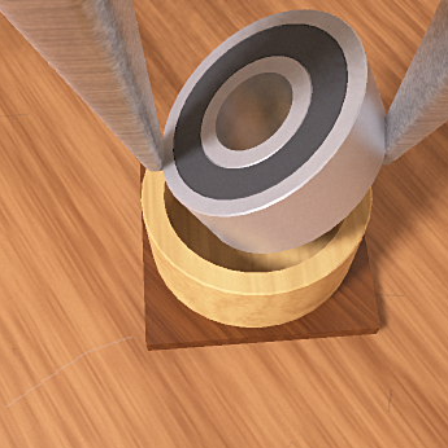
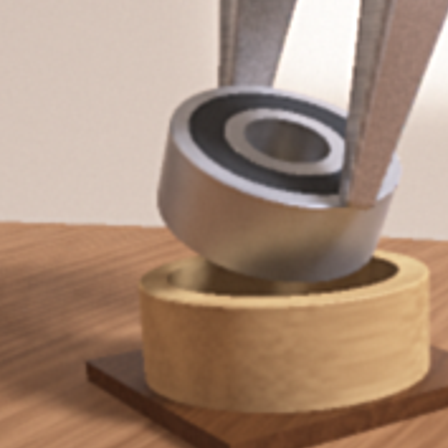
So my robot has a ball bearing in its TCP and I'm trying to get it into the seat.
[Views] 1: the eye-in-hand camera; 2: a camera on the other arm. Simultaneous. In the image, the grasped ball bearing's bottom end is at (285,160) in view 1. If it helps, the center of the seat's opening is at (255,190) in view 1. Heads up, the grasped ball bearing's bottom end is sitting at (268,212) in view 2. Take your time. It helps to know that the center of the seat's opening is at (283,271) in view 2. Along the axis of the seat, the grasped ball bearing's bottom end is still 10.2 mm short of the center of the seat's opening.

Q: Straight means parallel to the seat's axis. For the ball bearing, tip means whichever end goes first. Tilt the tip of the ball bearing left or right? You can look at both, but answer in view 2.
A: Right
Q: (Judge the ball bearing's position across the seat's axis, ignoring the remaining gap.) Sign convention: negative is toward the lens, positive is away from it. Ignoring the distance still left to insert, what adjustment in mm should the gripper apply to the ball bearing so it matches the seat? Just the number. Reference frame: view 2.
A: -5.2
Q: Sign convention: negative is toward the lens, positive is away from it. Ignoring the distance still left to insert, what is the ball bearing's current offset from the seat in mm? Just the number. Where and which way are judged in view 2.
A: 5.2
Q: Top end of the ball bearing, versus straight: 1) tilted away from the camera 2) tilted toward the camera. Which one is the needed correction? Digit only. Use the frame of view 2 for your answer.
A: 1
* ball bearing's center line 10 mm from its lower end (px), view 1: (265,130)
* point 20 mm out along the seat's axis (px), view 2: (279,161)
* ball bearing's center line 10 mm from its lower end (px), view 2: (280,166)
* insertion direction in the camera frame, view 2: [0.02, 0.96, 0.28]
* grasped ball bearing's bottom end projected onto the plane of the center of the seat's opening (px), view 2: (270,266)
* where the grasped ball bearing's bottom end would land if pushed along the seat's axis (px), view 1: (280,191)
